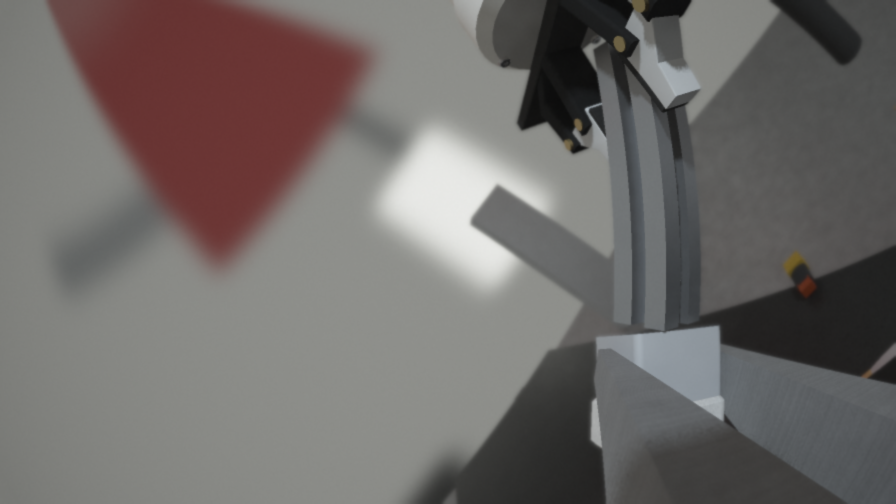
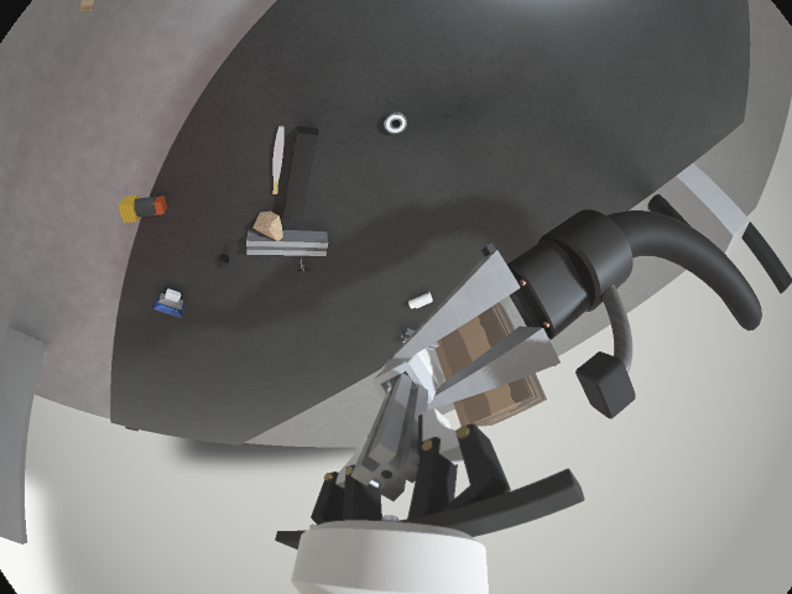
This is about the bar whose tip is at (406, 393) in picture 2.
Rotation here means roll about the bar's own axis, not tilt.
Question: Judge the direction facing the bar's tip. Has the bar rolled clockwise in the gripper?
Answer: yes
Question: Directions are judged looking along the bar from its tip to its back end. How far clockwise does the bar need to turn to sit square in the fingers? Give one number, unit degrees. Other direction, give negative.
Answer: -22
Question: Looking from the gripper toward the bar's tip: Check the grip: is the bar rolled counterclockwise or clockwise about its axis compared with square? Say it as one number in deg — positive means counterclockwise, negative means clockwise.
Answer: 22
